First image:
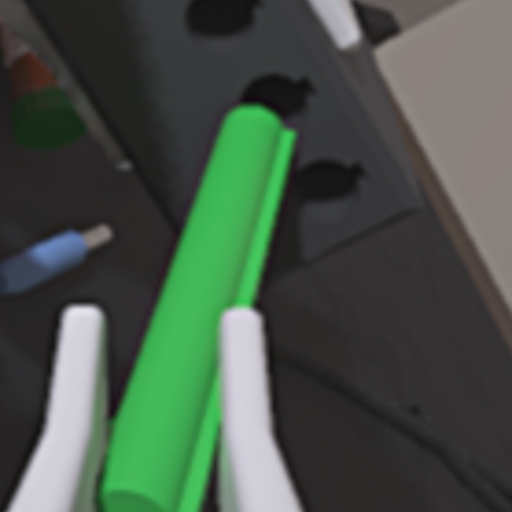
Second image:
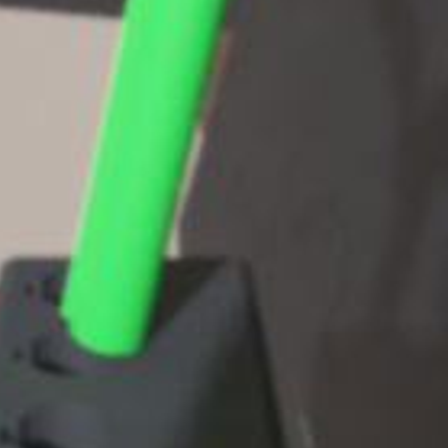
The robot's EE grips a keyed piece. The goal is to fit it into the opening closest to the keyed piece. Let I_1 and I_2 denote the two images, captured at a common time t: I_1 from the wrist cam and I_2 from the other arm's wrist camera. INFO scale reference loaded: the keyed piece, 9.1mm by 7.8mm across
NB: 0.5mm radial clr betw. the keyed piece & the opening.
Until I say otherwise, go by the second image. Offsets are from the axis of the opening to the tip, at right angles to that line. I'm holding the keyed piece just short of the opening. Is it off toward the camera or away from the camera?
It's off away from the camera.
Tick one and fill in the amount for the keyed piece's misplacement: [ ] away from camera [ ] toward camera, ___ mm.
Away from camera, 1.3 mm
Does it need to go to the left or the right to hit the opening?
left
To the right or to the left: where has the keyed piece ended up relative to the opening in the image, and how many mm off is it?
To the right, 3.9 mm
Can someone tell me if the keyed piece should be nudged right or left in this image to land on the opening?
It should be nudged left.
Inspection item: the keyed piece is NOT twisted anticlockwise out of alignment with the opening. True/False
True
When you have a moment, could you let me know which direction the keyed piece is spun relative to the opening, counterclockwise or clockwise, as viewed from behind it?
Clockwise
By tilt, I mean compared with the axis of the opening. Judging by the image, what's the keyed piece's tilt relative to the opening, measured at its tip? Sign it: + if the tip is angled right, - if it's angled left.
-12°
